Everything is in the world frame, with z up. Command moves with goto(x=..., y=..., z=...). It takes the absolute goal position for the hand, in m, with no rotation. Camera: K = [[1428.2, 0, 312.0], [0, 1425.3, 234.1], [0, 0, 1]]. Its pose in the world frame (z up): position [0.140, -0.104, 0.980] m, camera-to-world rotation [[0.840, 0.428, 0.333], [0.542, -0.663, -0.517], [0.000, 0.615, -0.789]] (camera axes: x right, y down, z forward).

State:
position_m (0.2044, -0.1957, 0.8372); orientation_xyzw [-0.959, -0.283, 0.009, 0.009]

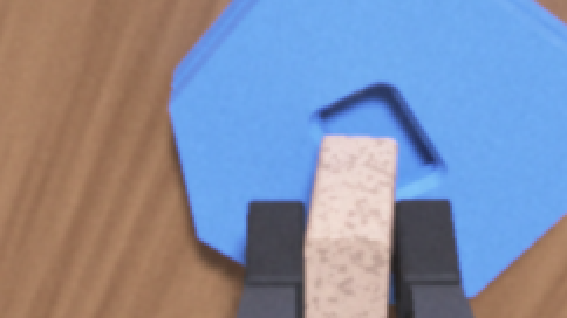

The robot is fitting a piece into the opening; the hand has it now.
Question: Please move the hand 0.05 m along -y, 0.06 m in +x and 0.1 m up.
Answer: goto(x=0.2644, y=-0.2457, z=0.9372)
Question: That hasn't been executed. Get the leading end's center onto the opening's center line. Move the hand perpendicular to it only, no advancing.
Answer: goto(x=0.2047, y=-0.1912, z=0.8372)
